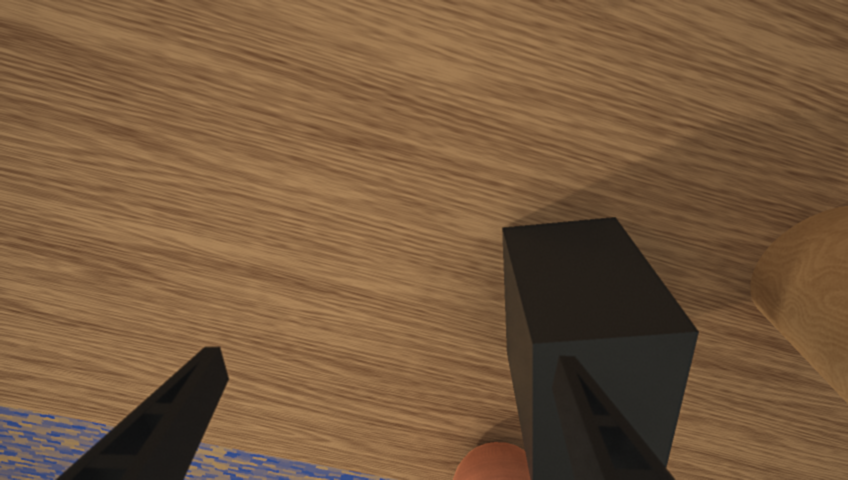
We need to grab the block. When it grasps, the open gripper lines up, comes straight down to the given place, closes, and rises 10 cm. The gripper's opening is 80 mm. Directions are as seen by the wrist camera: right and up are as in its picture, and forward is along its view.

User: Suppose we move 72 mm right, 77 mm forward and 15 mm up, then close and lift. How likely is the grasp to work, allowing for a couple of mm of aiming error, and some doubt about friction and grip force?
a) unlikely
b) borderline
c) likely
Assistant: c
